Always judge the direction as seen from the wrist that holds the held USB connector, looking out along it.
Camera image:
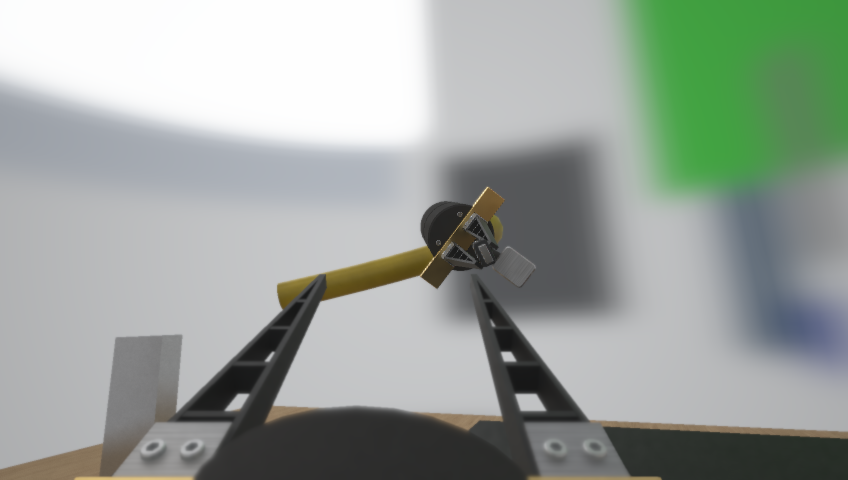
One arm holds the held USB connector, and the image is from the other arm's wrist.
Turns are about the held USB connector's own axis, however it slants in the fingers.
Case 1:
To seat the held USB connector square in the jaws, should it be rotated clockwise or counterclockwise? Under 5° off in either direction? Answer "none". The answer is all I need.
Clockwise
